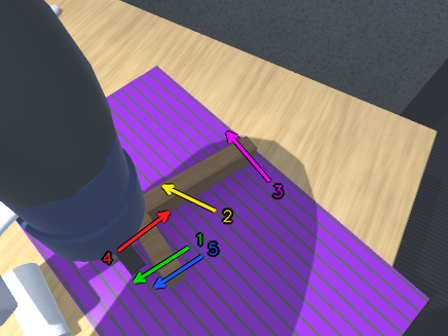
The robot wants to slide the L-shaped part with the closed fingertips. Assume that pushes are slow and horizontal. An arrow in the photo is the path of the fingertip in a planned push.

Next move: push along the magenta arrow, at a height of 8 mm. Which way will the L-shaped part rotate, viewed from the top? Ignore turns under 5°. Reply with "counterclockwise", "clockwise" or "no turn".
counterclockwise
